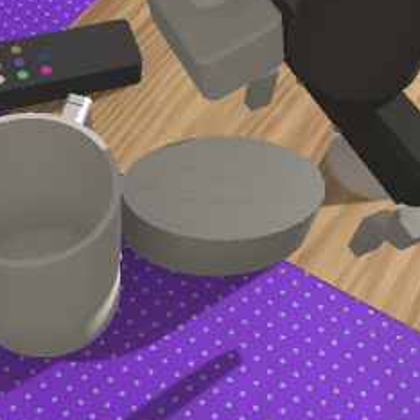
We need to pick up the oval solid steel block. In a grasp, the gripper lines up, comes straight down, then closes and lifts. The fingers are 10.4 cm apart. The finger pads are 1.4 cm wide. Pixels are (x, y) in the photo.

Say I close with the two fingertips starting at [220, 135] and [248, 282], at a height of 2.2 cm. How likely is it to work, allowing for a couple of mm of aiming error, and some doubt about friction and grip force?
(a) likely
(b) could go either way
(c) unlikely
b
